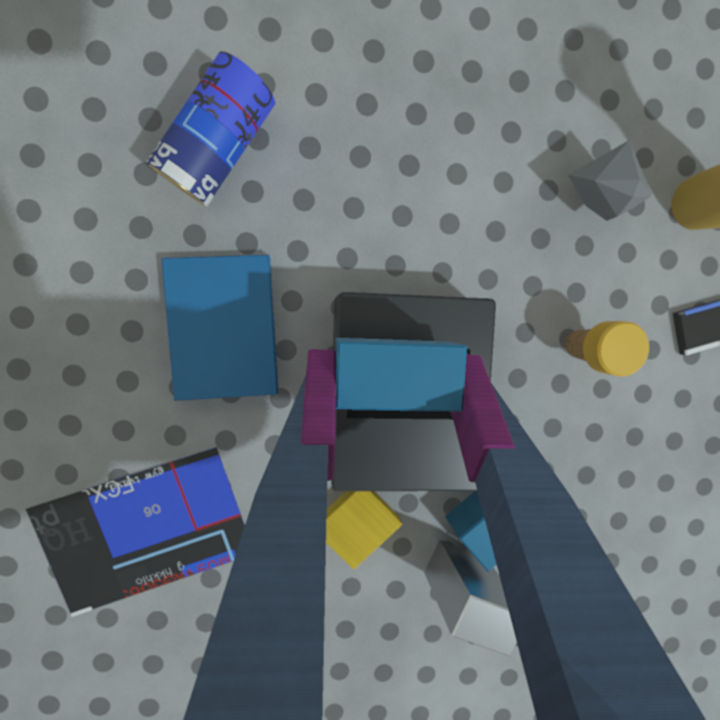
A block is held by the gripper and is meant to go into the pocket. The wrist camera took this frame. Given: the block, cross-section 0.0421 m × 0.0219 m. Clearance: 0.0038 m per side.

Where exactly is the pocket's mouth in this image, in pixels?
(409, 383)
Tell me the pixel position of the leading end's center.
(391, 368)
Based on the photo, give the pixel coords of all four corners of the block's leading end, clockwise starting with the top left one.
(337, 339), (445, 343), (442, 397), (335, 394)
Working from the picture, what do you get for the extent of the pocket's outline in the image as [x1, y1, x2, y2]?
[346, 345, 470, 419]
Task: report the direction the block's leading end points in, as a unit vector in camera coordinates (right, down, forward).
[-0.08, -0.10, 0.99]
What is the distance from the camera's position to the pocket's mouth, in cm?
17.9 cm
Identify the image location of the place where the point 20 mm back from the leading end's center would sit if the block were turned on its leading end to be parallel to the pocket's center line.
(402, 376)
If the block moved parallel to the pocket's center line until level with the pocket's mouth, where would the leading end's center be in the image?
(385, 365)
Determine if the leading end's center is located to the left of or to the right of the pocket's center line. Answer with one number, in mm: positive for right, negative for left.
-9.5
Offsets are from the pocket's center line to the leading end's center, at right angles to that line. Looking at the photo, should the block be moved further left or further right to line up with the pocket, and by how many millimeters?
Further right, 9.5 mm
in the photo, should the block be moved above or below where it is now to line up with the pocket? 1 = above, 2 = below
2
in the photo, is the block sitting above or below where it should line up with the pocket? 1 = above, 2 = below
1
